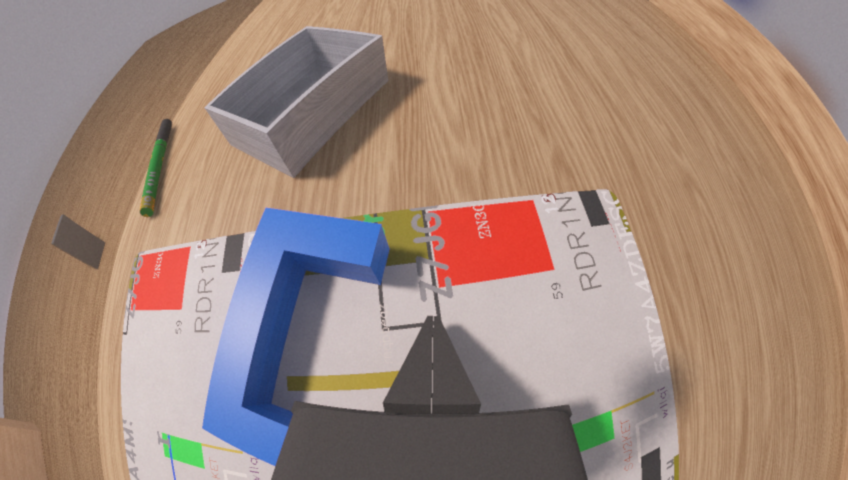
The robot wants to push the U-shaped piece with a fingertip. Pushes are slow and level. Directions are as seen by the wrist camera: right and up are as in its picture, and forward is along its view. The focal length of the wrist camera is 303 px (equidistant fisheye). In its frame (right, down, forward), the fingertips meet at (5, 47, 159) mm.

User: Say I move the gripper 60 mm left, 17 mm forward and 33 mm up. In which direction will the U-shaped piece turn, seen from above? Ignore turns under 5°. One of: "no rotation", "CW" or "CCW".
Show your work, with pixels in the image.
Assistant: The push goes from (433, 326) to (332, 264).
In the image, it goes mostly left.
The center of mass is at (280, 334). Projected to the push's height, it's at (284, 335).
The push's line passes above the center of mass.
Pushing left, above the center of mass, turns it counterclockwise.
Answer: CCW
